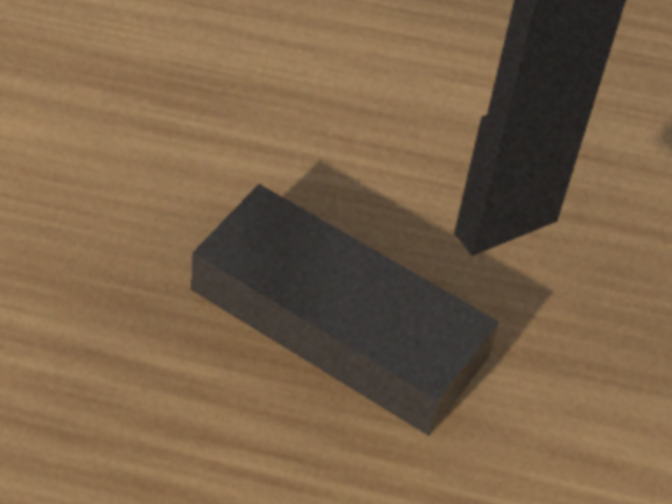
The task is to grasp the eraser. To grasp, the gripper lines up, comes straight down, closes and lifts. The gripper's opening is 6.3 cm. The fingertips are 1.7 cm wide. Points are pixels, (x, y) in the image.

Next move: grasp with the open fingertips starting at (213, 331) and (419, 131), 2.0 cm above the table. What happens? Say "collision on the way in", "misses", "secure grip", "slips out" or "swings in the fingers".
misses
